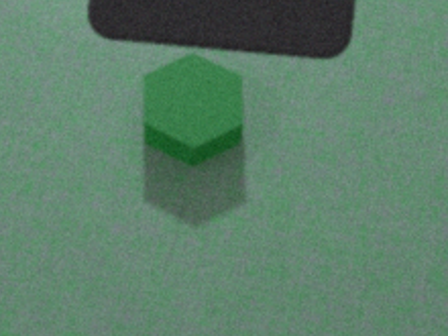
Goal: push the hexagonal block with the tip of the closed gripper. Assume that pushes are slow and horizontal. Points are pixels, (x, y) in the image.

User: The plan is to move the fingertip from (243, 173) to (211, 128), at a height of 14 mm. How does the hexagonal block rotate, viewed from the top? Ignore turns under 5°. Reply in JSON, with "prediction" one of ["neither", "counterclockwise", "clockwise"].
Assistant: {"prediction": "neither"}

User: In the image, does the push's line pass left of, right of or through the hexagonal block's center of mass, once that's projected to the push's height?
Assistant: Through it

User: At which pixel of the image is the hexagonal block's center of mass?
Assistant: (192, 109)

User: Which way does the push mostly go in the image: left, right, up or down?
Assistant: up
